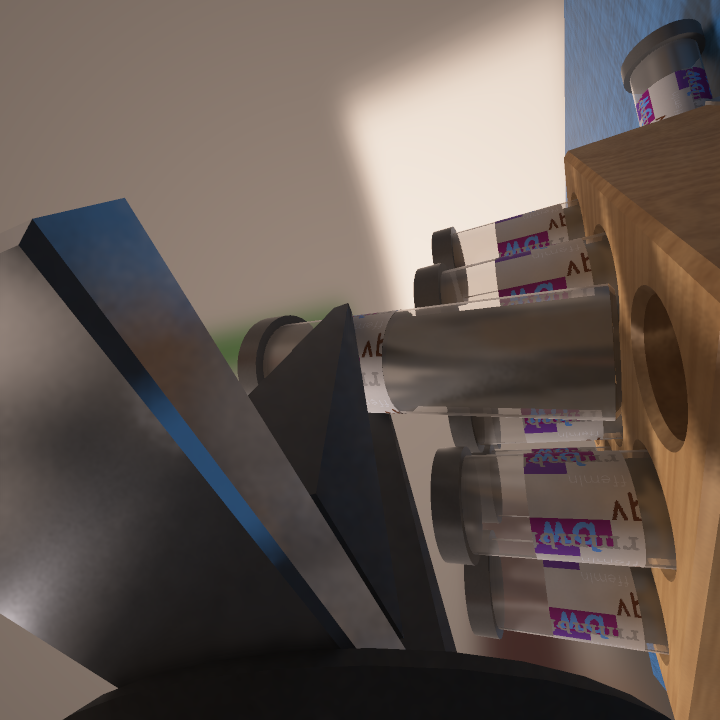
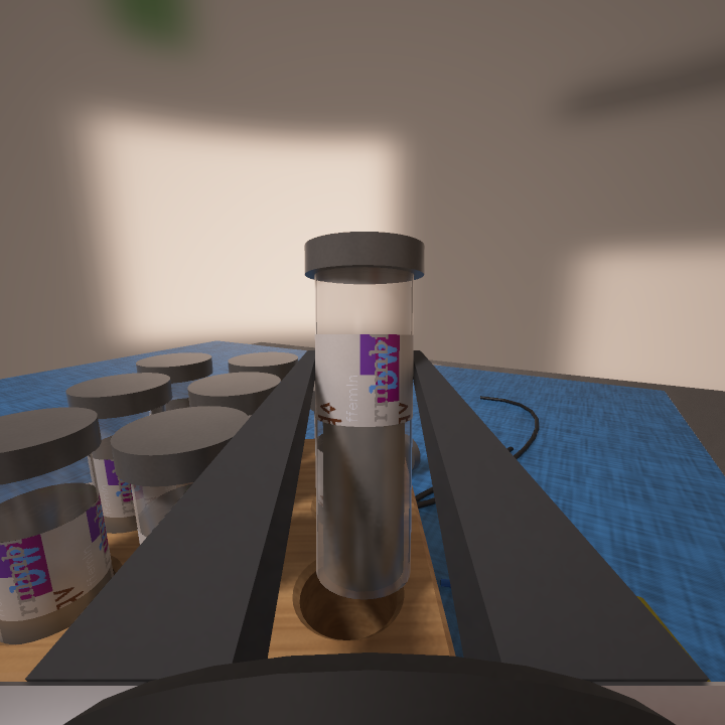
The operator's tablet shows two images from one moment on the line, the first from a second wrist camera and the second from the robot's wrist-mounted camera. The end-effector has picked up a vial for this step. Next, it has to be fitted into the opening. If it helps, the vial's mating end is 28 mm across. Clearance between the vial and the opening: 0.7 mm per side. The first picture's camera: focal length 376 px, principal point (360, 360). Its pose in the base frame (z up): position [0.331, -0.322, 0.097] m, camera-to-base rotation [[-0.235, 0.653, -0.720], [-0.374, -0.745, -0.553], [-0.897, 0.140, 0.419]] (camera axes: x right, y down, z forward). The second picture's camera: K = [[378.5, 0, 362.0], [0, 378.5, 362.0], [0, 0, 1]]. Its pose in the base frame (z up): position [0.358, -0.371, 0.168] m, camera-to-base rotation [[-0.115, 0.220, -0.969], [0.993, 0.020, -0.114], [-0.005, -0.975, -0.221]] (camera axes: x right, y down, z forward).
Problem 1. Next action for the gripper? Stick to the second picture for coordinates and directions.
Tilt the vial's tail end 9° closer to the camera, pivoting on its tip. Shift the vial 4.5 mm left and 0.5 mm closer to the camera. Then guide it straight in.
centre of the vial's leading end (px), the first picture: (616, 351)
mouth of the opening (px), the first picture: (654, 367)
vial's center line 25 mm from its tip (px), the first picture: (490, 357)
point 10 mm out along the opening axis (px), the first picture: (596, 373)
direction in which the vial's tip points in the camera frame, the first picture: [0.85, -0.04, -0.53]
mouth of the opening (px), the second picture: (348, 589)
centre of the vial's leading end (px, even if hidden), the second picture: (363, 570)
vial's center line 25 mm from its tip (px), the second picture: (363, 488)
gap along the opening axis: 6.1 mm
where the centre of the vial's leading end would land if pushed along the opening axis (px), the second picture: (363, 587)
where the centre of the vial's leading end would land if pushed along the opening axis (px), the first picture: (653, 347)

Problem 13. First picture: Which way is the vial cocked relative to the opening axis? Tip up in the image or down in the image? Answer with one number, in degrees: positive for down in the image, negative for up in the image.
6
